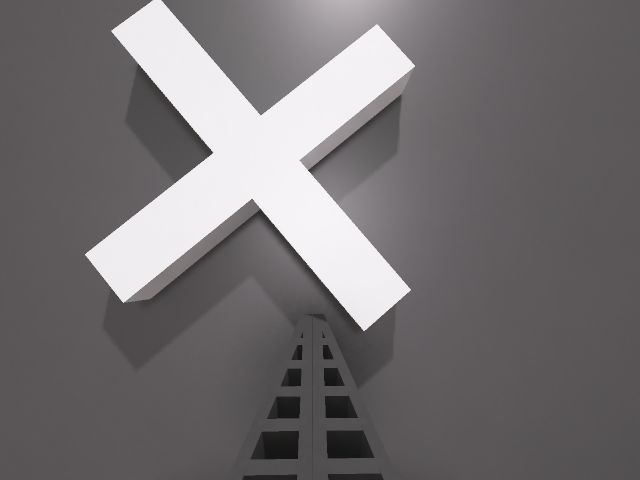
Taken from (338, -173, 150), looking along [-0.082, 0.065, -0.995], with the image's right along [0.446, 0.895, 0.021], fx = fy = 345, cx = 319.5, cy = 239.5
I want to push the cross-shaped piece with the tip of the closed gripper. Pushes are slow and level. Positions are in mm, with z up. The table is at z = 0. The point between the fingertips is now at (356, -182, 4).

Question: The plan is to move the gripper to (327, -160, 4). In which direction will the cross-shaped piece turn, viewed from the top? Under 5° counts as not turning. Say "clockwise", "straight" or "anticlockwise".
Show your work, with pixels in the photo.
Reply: The push goes from (312, 323) to (328, 237).
In the photo, it goes mostly up.
The center of mass is at (260, 165). Projected to the push's height, it's at (262, 169).
The push's line passes right of the center of mass.
Pushing up, right of the center of mass, turns it counterclockwise.
Answer: anticlockwise

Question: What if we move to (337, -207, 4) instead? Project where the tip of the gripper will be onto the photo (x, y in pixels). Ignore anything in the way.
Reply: (237, 310)
